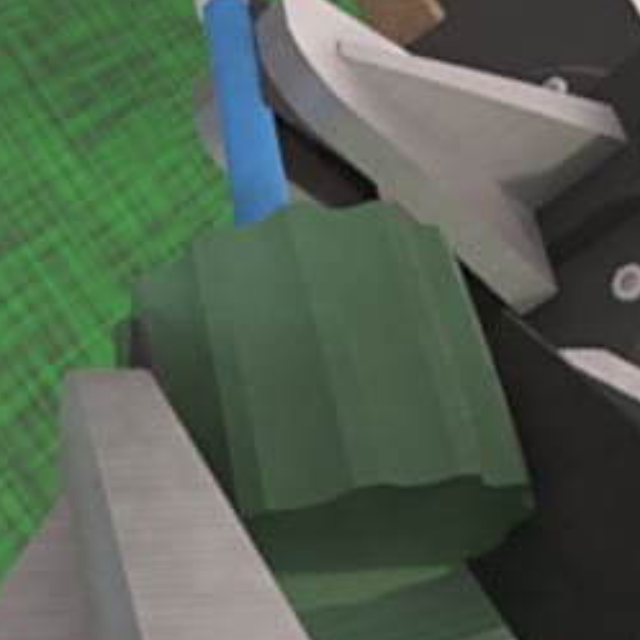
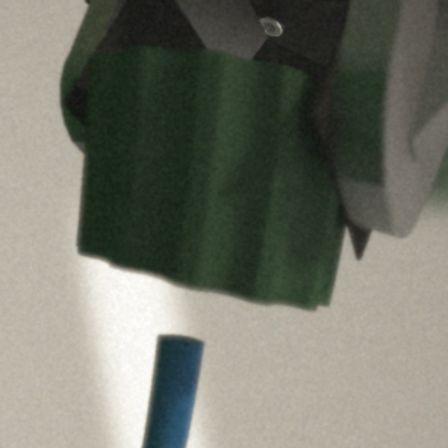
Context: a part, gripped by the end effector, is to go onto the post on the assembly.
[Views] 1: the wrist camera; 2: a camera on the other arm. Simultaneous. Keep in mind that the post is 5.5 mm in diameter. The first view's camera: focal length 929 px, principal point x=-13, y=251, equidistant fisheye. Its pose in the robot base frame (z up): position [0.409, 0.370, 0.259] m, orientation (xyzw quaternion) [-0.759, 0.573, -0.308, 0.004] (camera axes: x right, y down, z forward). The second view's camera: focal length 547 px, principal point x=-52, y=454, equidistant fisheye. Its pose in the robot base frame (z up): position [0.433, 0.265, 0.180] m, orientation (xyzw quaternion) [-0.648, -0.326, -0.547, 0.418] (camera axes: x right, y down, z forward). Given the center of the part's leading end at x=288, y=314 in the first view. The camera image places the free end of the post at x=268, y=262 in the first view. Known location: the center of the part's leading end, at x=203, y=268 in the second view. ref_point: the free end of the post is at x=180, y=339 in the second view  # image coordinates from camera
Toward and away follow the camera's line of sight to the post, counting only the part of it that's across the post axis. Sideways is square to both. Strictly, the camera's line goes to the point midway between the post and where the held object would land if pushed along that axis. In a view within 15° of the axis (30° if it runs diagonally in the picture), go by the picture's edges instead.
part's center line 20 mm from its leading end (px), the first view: x=338, y=543
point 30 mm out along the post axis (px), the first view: x=304, y=581
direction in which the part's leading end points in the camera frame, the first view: [-0.03, -0.79, 0.61]
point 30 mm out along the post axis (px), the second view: x=196, y=72
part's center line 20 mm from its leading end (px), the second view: x=224, y=94
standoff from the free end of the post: 8.0 mm
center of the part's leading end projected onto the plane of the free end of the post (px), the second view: x=195, y=337
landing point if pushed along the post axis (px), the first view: x=277, y=240
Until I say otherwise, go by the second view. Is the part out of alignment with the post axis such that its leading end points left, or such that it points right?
left
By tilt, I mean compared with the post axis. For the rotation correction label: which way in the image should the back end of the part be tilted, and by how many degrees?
Left, 4°
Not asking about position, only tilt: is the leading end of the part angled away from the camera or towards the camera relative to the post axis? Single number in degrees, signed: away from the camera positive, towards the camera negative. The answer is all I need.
5
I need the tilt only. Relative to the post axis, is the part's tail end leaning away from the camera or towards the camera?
towards
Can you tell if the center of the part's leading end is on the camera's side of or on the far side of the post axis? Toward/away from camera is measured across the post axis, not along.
far side
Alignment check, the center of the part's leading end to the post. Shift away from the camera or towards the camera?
towards
